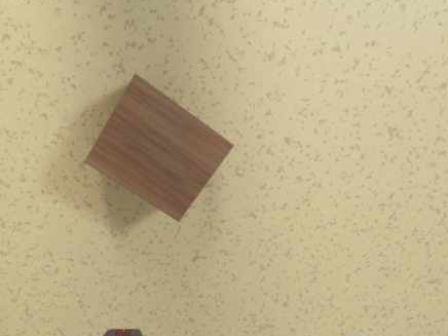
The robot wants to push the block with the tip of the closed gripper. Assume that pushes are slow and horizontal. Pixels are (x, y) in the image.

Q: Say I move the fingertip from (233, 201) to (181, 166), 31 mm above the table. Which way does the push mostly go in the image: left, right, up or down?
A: left

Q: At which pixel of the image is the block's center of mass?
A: (158, 147)

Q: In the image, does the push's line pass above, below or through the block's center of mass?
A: Through it

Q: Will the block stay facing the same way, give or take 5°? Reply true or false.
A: true
